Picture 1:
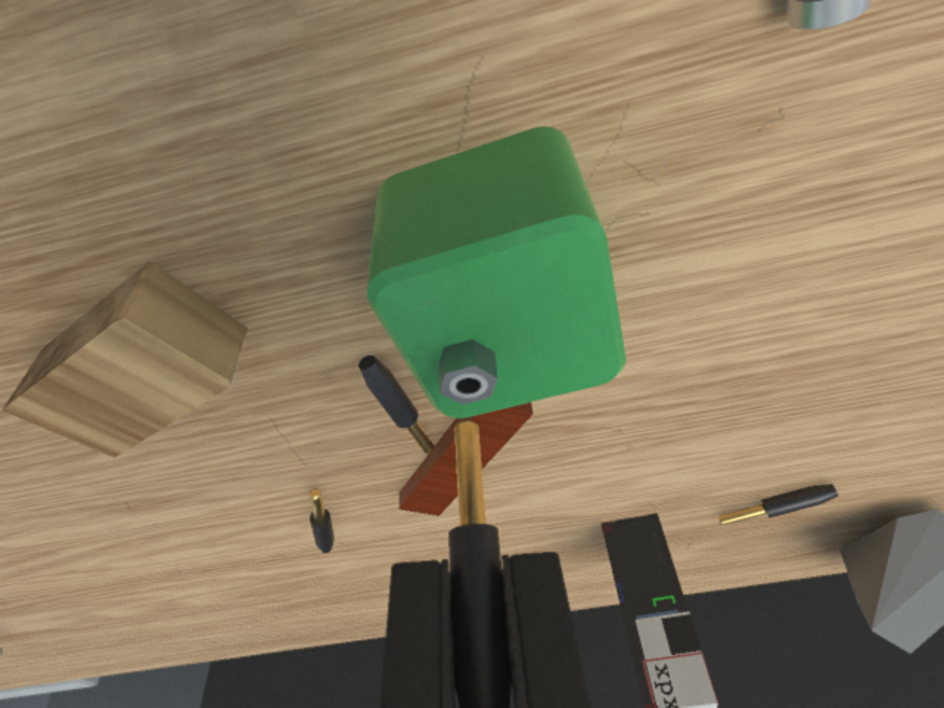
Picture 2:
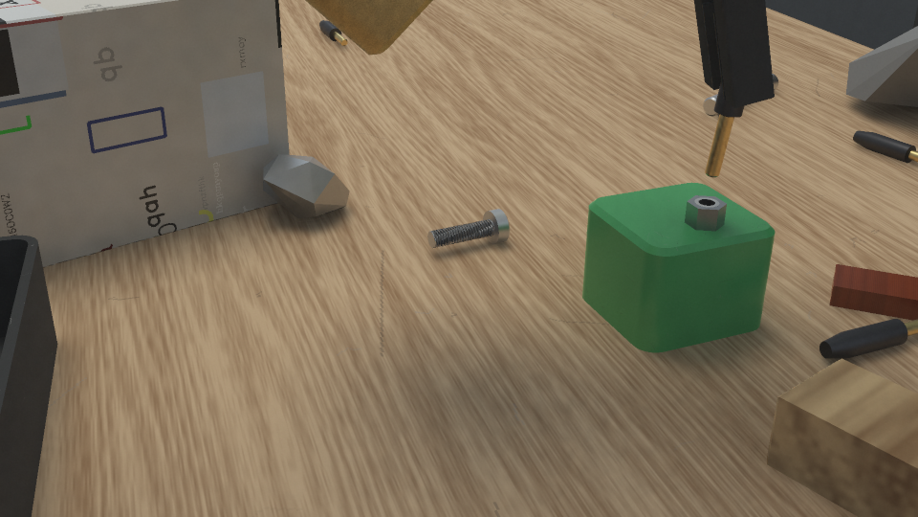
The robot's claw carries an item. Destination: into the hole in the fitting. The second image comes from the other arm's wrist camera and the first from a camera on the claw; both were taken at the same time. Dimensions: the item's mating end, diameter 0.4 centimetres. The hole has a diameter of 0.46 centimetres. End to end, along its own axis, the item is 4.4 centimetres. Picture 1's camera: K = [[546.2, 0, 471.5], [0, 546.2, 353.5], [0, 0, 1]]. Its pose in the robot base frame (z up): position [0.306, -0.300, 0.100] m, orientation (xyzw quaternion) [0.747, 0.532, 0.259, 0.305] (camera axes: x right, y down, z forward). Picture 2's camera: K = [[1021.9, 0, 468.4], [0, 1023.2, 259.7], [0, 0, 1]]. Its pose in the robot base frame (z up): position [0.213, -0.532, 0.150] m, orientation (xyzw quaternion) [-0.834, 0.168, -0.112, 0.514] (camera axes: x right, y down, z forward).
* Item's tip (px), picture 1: (466, 424)
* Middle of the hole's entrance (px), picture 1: (468, 385)
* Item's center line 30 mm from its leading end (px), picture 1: (479, 620)
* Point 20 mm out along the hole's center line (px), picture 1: (476, 486)
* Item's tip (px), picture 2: (711, 175)
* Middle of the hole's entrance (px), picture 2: (706, 202)
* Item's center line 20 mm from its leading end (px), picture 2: (729, 105)
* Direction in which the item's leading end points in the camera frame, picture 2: [-0.14, 0.89, 0.43]
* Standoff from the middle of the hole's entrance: 8.4 mm
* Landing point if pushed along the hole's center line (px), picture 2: (707, 203)
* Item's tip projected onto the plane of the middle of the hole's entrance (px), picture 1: (463, 386)
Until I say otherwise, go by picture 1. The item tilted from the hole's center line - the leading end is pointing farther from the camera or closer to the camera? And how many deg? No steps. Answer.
Closer, 7°
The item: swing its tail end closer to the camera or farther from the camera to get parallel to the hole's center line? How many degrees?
Closer, 7°
